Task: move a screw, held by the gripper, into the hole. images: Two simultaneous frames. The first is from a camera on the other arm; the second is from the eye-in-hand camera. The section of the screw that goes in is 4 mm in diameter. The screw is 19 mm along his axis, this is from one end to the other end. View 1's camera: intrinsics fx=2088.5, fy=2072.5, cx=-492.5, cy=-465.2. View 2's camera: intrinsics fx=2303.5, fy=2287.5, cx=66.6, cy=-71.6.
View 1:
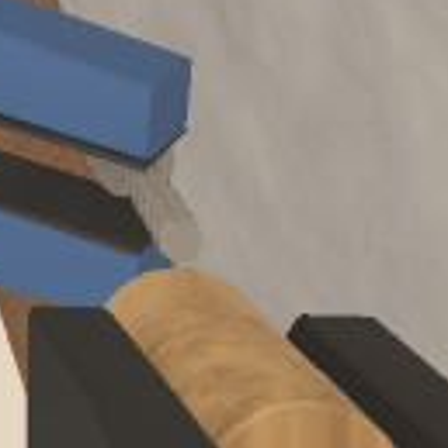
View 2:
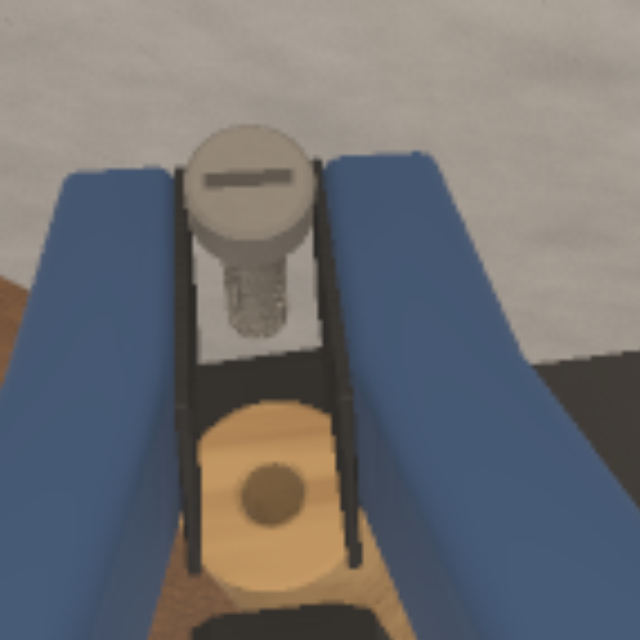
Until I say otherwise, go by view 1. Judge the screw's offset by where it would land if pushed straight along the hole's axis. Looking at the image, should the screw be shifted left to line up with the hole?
Yes

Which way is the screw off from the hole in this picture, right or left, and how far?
Right, 6 mm

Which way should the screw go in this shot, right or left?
It should go left.

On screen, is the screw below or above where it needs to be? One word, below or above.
above

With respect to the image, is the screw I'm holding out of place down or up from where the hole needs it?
up

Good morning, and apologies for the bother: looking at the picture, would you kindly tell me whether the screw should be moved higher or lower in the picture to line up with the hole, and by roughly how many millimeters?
Lower, by 3 mm

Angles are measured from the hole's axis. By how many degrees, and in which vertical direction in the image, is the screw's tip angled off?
12° down
